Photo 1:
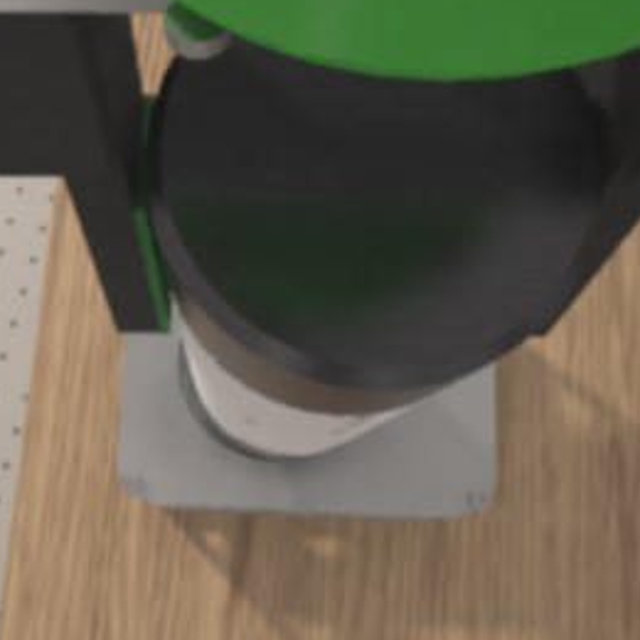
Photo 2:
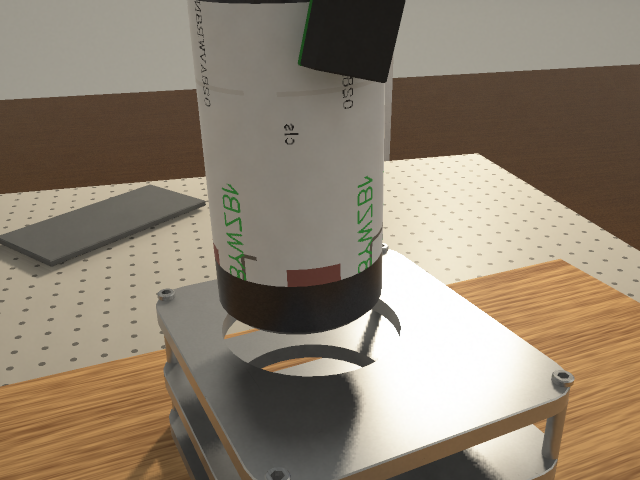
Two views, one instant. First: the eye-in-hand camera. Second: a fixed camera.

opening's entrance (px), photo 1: (275, 363)
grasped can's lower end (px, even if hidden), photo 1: (286, 368)
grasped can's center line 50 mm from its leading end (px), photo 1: (308, 317)
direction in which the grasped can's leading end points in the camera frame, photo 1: [-0.03, 0.09, 1.00]
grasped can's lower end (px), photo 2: (300, 292)
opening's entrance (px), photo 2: (311, 324)
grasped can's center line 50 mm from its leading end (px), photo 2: (293, 140)
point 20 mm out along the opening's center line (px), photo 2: (310, 270)
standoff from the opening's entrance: 14.2 mm
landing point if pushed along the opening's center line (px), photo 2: (301, 331)
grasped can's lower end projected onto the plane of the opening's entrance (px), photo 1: (283, 379)

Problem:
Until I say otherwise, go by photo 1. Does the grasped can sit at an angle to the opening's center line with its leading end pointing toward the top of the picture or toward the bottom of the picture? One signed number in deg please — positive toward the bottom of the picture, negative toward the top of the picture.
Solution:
-2

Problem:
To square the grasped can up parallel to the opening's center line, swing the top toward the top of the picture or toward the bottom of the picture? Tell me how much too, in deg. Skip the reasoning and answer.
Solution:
up, 2 degrees

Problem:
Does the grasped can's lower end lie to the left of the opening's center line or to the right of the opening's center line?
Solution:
right

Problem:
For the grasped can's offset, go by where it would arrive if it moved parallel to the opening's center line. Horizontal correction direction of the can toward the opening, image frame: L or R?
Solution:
L

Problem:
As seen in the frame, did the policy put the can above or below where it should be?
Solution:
Below

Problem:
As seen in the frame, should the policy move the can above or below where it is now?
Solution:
Above

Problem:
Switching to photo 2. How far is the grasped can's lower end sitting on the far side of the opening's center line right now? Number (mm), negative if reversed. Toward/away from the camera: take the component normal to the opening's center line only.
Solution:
-4.3

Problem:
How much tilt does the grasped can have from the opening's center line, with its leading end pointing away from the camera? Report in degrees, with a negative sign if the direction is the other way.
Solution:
2

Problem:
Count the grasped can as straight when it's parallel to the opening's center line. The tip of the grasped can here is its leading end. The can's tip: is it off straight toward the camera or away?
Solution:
Away, by 2°.
